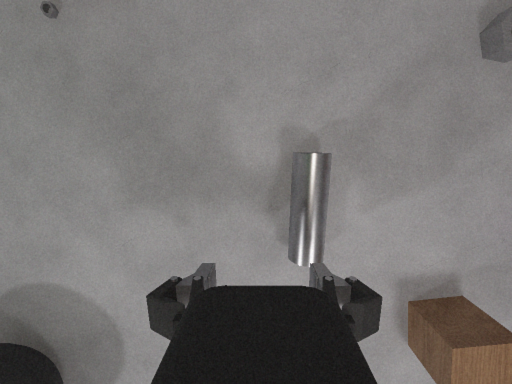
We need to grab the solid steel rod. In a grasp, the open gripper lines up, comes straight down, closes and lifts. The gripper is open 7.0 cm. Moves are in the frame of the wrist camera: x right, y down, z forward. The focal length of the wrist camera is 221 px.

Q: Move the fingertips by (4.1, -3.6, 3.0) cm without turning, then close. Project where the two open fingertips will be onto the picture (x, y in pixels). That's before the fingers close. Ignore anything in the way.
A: (268, 222) and (347, 221)

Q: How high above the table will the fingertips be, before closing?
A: 1.5 cm

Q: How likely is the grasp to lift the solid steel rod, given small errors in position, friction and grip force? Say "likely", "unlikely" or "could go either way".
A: likely

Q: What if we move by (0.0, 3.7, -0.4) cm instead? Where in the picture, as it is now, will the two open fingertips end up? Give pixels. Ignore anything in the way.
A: (215, 327) and (310, 328)

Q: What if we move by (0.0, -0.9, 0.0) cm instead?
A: (216, 263) and (309, 263)

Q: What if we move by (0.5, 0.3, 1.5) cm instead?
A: (225, 271) and (310, 272)

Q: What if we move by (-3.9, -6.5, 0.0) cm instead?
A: (164, 189) and (256, 188)

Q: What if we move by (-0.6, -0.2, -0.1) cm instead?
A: (208, 272) and (301, 272)

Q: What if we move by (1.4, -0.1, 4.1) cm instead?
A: (238, 257) and (313, 257)

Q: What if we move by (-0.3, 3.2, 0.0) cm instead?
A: (212, 317) and (305, 318)

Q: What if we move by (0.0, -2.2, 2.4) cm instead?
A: (221, 239) and (302, 238)
